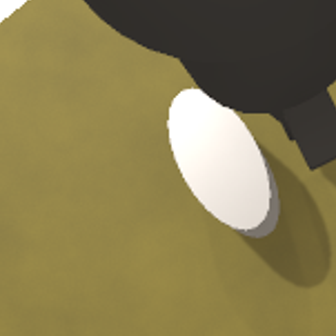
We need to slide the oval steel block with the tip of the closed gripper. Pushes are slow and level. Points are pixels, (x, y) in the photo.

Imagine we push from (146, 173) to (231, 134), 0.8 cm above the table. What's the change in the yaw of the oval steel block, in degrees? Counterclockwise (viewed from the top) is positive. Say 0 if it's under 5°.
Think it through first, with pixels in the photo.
In the photo, it goes mostly right.
The center of mass is at (227, 167). Projected to the push's height, it's at (231, 171).
The push's line passes above the center of mass.
Pushing right, above the center of mass, turns it clockwise.
Answer: -36
